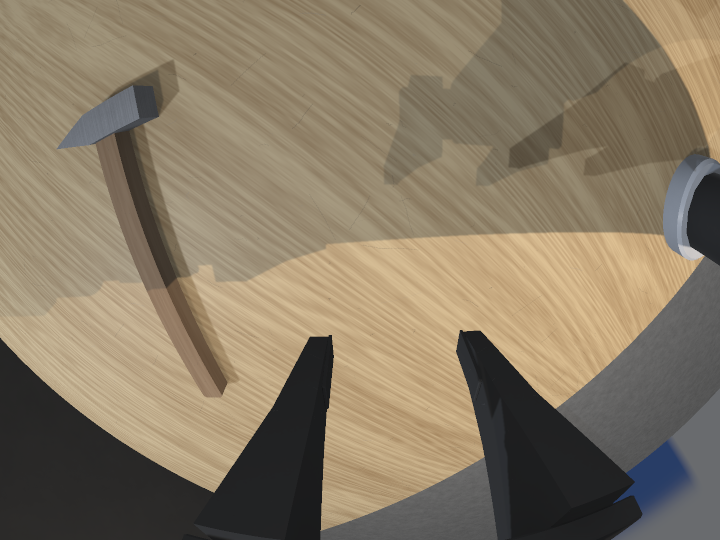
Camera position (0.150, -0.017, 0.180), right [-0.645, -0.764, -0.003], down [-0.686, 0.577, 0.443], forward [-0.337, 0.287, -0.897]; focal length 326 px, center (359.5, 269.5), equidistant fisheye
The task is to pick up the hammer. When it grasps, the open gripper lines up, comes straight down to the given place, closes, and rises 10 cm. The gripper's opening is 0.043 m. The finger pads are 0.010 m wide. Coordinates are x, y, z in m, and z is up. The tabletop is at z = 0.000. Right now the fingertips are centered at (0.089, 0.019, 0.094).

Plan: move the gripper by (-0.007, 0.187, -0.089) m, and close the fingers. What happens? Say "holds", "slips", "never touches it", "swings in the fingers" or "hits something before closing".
swings in the fingers

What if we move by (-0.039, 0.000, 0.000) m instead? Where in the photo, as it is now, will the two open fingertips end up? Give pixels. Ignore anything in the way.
(400, 402) and (501, 393)

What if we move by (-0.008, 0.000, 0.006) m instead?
(348, 371) and (473, 365)

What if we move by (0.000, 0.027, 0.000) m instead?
(280, 379) and (395, 379)

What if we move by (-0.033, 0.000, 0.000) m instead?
(390, 394) and (495, 385)

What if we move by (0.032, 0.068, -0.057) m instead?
(213, 302) and (286, 301)

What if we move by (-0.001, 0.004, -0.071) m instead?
(338, 264) and (418, 262)

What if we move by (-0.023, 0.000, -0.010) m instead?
(374, 364) and (478, 357)

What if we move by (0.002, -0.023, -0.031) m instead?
(379, 262) and (482, 260)
